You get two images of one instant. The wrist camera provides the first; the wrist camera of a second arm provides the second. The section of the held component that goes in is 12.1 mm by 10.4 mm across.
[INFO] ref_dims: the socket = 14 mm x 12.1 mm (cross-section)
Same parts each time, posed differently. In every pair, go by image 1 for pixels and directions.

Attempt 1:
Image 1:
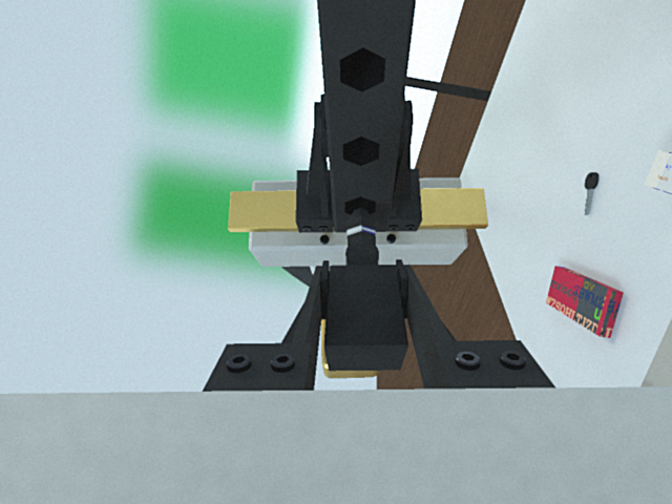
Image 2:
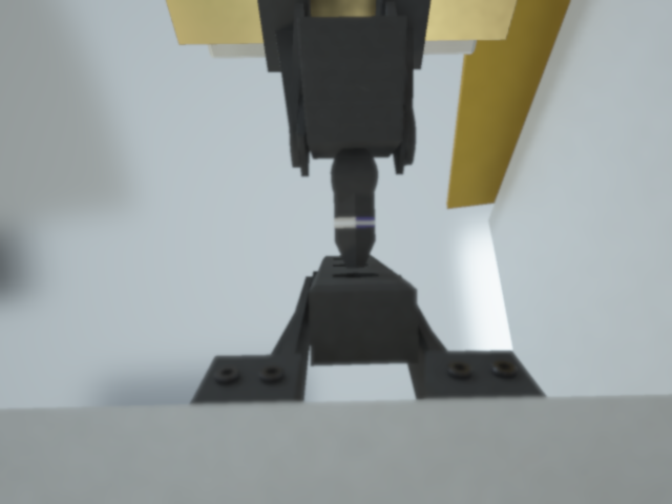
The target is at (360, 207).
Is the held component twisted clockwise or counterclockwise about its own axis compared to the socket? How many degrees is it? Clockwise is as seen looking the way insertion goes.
0.0°
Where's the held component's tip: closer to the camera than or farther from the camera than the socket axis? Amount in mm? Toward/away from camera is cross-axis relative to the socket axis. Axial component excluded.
0.0 mm

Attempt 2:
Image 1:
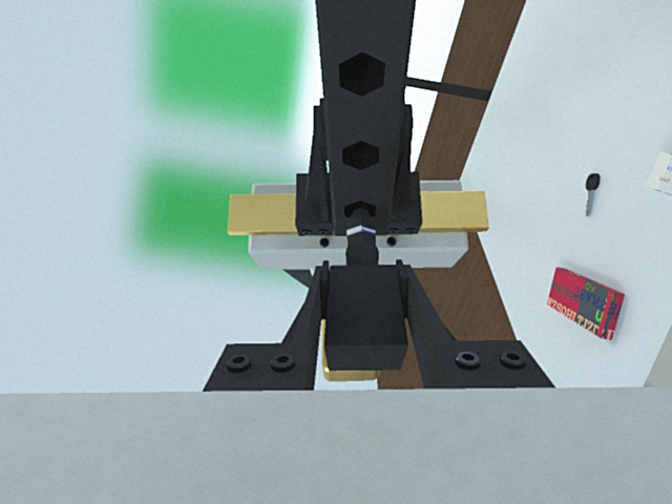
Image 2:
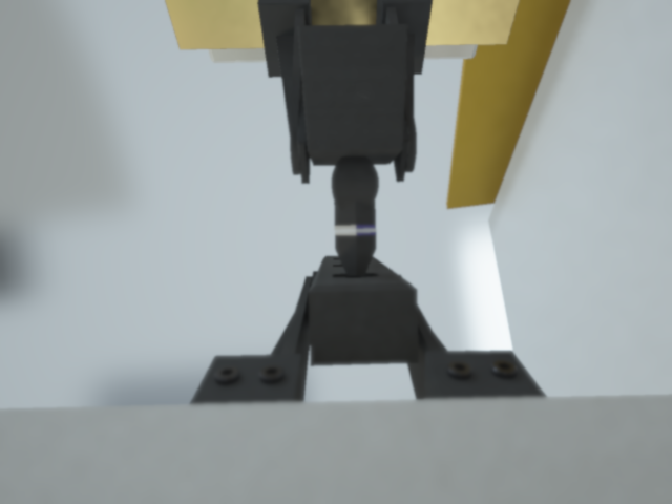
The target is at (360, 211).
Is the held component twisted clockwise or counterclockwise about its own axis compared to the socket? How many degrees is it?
clockwise, 0.1°
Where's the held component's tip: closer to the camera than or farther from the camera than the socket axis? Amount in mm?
farther, 0.1 mm

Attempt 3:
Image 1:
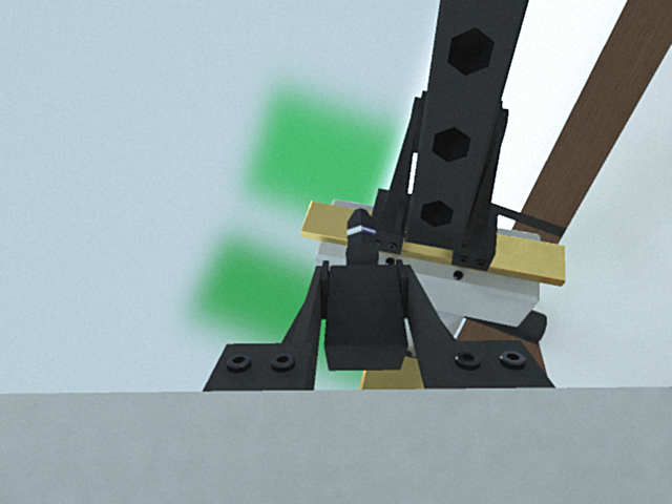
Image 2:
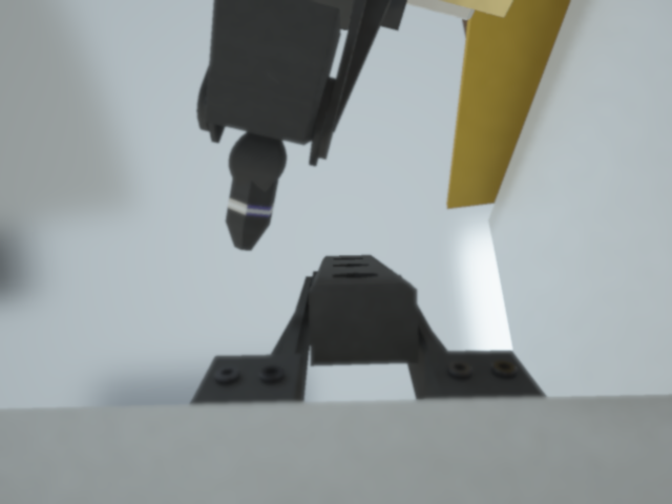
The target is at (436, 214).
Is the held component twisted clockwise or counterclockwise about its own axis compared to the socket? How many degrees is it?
0.0°

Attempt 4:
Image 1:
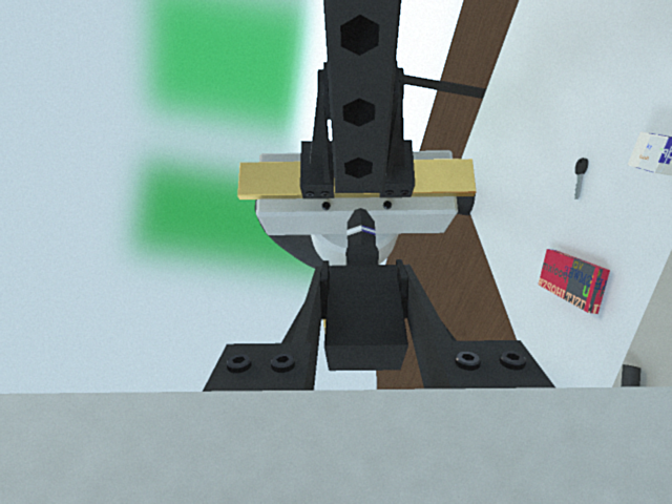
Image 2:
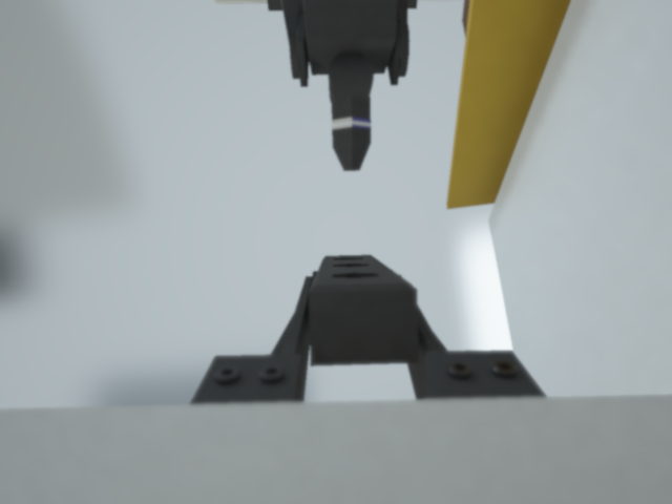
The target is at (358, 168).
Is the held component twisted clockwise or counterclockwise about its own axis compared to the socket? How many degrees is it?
0.0°
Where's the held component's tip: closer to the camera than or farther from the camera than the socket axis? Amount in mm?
closer, 6.6 mm
